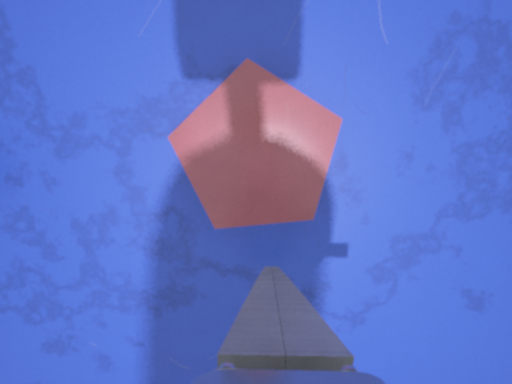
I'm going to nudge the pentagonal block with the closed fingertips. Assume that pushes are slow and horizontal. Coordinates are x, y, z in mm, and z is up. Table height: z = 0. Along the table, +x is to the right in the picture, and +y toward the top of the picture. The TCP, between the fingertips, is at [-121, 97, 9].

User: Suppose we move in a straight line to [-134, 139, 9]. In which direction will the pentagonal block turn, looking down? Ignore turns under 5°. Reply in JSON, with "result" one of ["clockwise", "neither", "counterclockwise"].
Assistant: {"result": "clockwise"}
